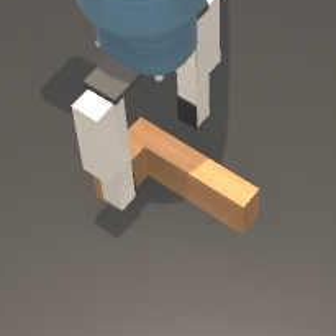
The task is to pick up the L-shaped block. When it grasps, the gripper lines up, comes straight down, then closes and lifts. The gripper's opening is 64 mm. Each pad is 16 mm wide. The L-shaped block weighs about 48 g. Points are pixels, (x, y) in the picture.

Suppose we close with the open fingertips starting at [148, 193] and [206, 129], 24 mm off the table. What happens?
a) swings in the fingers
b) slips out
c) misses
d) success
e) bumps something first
d
